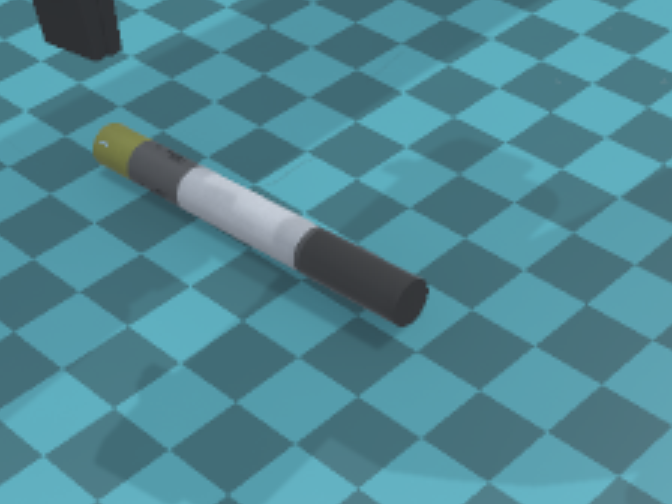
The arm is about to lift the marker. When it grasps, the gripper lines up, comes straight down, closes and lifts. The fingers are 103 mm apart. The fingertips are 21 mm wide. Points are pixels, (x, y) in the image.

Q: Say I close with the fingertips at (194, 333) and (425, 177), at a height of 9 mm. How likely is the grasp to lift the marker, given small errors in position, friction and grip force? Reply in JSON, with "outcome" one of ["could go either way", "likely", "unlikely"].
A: {"outcome": "could go either way"}
